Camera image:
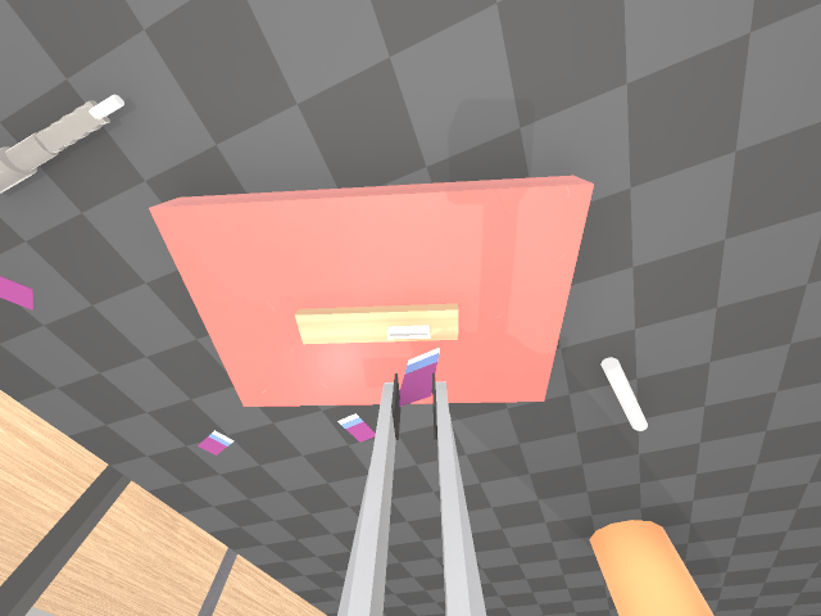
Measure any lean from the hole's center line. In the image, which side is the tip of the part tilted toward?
Right
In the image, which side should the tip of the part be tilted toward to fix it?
Left
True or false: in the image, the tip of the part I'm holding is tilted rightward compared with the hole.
True
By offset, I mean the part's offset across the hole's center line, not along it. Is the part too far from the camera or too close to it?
Too far from the camera, by 1.3 mm.
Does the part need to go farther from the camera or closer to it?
Closer to the camera, by 1.3 mm.
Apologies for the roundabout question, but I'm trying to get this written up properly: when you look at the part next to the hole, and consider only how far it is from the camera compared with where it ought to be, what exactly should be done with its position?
Move it closer to the camera
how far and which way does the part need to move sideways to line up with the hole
7.7 mm left
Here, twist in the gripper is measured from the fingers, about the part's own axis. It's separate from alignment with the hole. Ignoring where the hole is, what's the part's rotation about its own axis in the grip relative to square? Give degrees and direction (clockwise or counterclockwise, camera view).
31° counterclockwise
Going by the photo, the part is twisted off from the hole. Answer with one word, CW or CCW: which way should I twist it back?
CW
